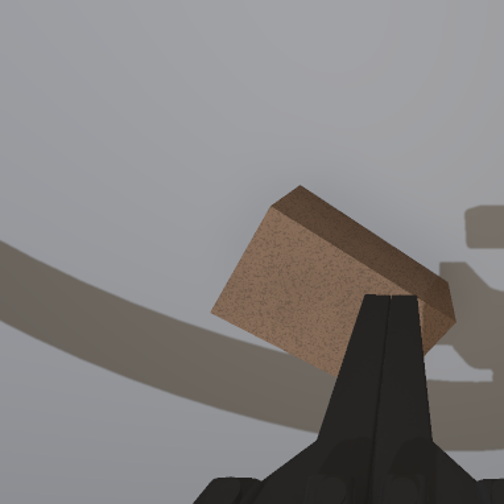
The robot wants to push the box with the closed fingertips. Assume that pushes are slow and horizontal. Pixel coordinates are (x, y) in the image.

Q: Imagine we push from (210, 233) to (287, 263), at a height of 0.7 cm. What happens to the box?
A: It slides along with almost no turn.
